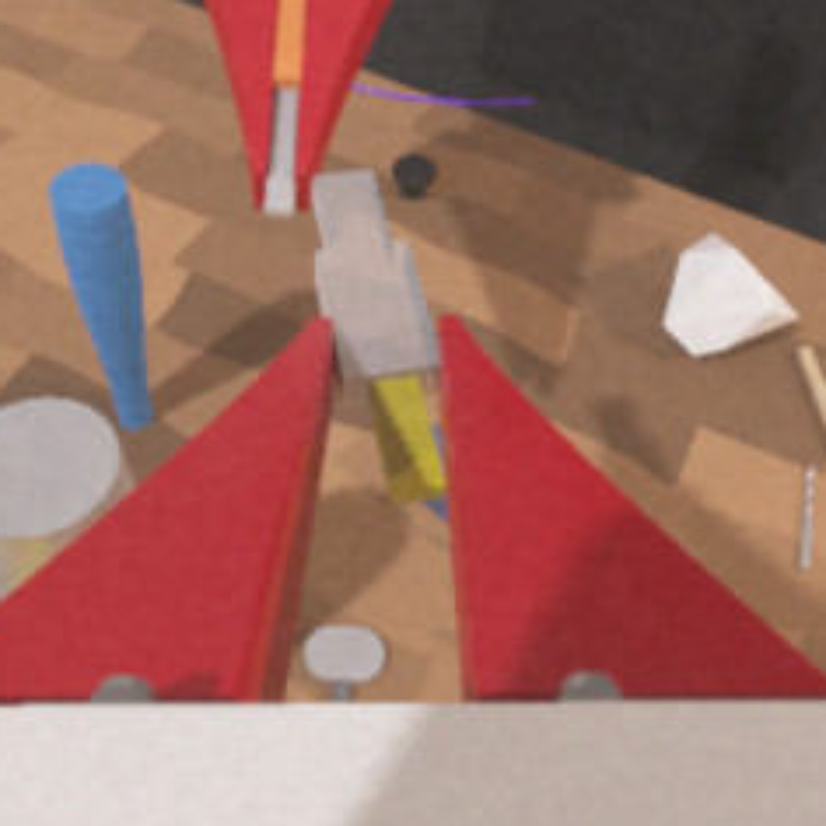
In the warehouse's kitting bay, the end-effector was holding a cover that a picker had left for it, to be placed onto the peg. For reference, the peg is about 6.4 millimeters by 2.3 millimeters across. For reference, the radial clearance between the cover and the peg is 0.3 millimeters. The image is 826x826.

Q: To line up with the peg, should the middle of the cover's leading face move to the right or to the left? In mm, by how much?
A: Left, 13 mm

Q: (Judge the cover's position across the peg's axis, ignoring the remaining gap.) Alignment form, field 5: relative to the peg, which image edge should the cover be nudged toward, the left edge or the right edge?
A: Left edge

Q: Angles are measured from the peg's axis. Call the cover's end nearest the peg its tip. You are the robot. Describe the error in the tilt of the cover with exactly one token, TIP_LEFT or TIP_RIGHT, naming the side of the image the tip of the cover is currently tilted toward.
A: TIP_LEFT

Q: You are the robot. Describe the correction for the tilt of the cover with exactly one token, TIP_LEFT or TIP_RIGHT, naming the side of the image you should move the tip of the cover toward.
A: TIP_RIGHT

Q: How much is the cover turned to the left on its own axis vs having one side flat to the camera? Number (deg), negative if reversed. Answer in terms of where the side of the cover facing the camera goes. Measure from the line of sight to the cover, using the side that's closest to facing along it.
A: -11

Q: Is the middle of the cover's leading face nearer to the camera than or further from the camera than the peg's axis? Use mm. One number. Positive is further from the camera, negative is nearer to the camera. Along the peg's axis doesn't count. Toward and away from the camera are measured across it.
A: -20
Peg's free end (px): (278, 212)
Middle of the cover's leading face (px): (342, 184)
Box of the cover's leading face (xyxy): [312, 167, 372, 201]
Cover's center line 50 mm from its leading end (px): (394, 397)
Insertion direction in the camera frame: [-0.02, -0.82, 0.57]
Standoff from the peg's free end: 9 mm
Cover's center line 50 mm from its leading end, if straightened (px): (337, 398)
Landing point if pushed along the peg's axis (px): (343, 152)
